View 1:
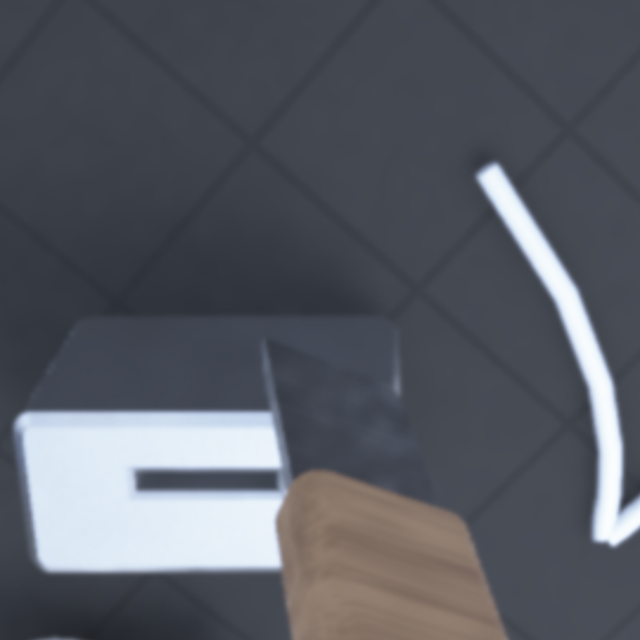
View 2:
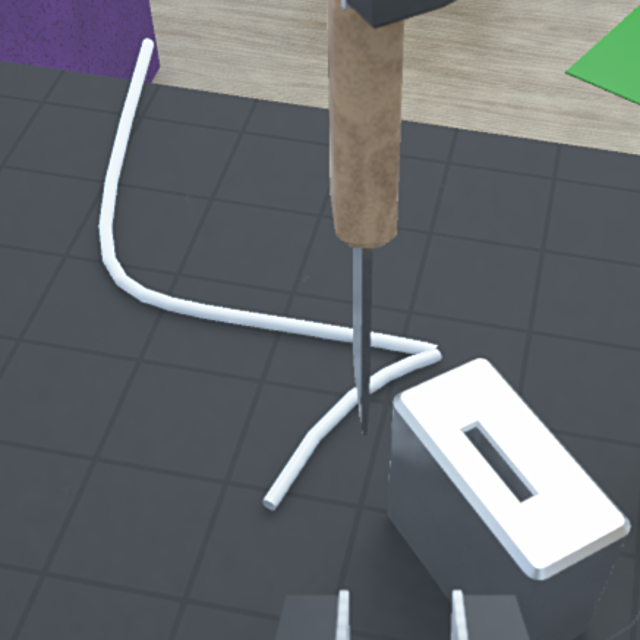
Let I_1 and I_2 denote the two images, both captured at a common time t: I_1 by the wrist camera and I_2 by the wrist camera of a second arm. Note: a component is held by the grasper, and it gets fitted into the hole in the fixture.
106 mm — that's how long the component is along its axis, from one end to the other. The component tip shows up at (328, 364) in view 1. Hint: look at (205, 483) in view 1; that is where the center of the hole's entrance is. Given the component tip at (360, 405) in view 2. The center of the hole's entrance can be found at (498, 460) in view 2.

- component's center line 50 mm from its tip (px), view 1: (384, 575)
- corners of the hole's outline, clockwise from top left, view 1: (132, 472), (277, 472), (278, 494), (134, 494)
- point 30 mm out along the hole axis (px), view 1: (175, 582)
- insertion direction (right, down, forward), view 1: [0.00, -0.46, 0.89]
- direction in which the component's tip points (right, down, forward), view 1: [-0.17, -0.54, 0.83]
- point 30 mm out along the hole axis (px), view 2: (519, 359)
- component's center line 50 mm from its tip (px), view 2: (363, 159)
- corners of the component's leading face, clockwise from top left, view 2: (354, 376), (358, 376), (366, 435), (362, 435)
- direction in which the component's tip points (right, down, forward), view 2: [-0.02, 0.70, 0.72]
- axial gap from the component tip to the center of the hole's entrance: 1.1 cm
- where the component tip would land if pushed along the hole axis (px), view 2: (360, 440)
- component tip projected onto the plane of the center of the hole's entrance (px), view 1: (333, 336)

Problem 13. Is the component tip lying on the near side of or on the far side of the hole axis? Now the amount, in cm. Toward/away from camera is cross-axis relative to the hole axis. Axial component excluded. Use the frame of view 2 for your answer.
far side, 0.1 cm

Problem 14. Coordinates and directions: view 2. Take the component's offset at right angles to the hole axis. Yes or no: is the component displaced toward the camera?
No

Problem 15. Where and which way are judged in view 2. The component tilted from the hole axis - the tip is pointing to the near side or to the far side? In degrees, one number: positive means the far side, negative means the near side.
-11.0

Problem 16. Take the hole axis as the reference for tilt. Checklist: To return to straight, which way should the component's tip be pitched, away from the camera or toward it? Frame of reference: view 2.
The tip should be pitched 11.0° away from the camera.

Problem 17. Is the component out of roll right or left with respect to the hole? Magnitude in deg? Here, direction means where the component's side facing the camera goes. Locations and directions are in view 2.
left, 25.9°

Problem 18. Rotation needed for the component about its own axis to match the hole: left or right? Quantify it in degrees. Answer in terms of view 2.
right, 25.9°

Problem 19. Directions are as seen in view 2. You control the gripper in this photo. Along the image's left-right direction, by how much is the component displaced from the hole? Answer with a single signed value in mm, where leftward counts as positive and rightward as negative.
+29 mm

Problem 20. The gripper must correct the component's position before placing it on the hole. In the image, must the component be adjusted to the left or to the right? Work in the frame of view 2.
To the right

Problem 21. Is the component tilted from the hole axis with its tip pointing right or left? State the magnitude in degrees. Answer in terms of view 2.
right, 1.4°

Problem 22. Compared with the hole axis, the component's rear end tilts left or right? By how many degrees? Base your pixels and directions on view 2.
left, 1.4°

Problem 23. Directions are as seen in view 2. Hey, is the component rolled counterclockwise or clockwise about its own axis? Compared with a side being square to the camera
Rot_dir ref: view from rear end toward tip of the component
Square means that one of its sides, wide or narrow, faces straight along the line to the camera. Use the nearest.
counterclockwise
